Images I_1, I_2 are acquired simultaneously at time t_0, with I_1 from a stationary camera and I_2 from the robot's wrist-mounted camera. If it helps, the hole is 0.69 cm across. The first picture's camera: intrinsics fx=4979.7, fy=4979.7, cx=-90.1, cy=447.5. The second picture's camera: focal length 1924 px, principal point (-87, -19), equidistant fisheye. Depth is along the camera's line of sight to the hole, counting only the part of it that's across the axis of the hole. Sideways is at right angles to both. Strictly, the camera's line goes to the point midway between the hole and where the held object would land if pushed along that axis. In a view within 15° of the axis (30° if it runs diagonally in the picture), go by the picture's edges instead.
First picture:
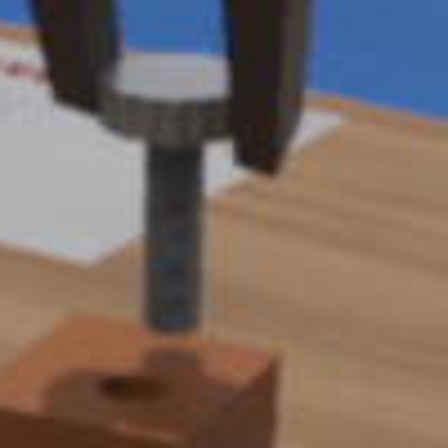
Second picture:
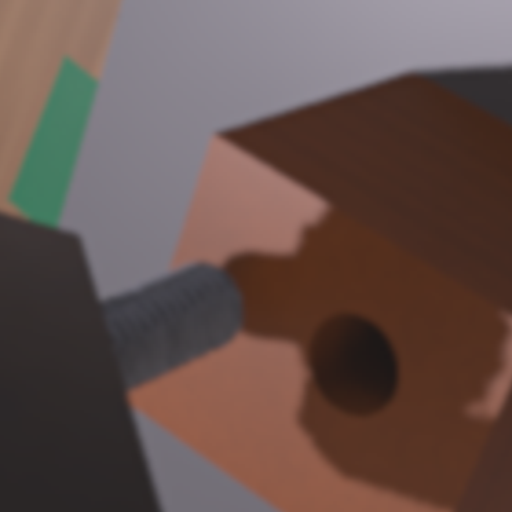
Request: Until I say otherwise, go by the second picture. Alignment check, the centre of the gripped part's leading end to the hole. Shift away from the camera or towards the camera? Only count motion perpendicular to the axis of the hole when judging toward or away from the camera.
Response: Towards
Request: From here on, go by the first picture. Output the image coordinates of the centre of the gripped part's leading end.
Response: (171, 326)
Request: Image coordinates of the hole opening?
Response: (132, 387)
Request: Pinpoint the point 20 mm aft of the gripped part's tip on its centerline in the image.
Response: (175, 125)
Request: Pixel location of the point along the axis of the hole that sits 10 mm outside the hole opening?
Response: (137, 287)
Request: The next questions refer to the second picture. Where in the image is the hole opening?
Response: (353, 365)
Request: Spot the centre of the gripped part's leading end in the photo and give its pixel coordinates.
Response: (209, 303)
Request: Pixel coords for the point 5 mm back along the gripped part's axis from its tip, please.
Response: (160, 325)
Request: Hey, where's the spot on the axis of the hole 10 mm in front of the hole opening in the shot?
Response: (262, 411)
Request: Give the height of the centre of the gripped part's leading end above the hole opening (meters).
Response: 0.003 m
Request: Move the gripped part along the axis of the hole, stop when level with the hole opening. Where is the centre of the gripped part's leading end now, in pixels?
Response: (233, 292)
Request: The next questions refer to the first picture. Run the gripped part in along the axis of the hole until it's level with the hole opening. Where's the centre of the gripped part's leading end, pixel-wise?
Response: (169, 352)
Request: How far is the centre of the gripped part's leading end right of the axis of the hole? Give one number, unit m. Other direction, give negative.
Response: 0.003
